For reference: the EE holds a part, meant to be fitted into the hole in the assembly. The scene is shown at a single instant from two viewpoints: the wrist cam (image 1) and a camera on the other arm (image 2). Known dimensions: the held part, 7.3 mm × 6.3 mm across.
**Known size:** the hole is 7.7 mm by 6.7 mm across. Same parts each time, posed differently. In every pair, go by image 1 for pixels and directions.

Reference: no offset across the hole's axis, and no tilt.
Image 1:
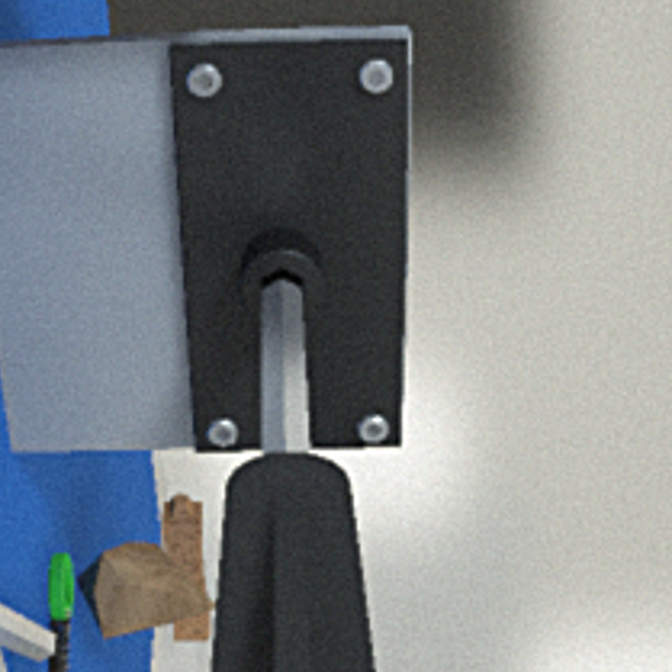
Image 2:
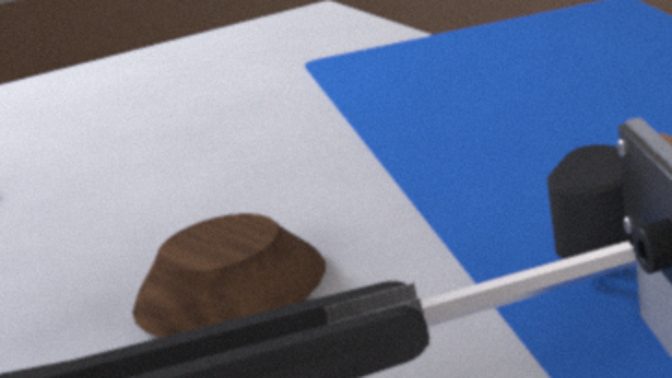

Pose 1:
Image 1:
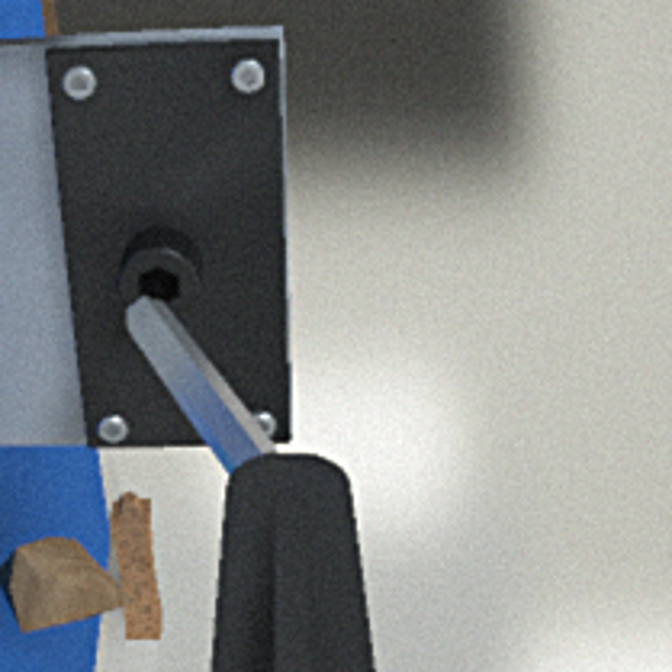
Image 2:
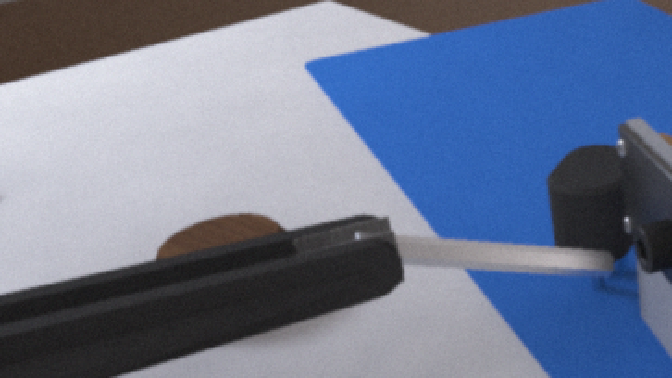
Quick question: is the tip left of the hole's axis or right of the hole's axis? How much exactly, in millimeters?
left, 1.4 mm

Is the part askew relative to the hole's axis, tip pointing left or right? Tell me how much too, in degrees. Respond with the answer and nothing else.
left, 21.5°
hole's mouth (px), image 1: (158, 287)
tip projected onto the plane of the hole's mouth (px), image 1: (149, 287)
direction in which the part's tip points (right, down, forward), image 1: [-0.37, -0.41, 0.83]

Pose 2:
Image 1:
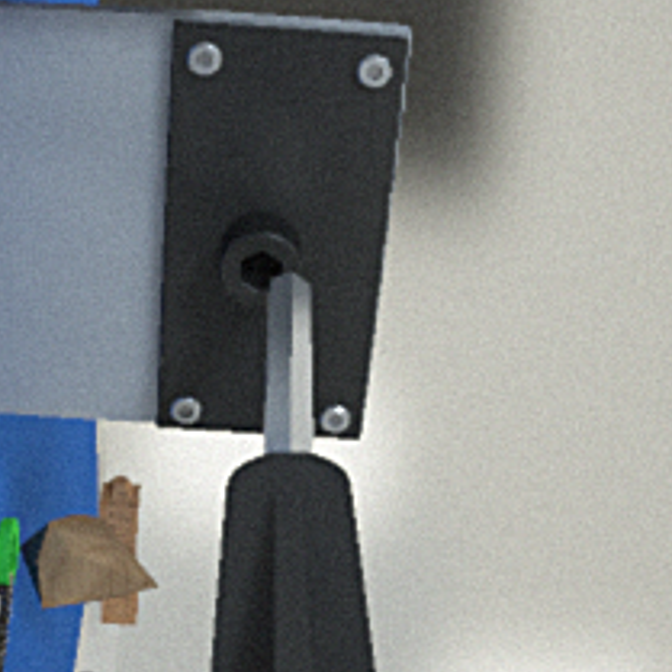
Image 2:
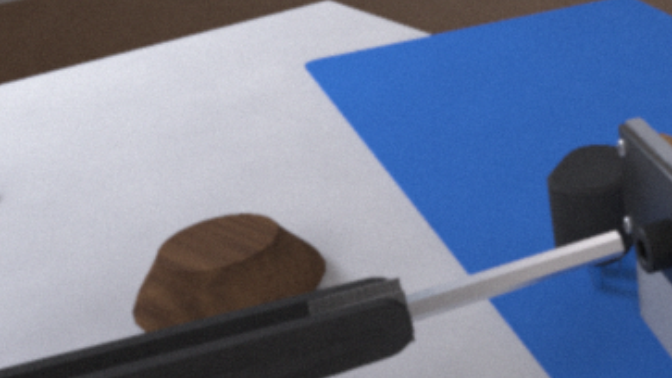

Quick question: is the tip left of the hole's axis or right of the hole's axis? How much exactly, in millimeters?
right, 4.6 mm

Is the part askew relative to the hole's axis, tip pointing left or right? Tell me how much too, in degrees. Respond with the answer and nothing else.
right, 1.1°
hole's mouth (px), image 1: (260, 272)
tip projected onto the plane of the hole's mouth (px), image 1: (288, 273)
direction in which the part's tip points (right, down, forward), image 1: [0.03, -0.48, 0.88]
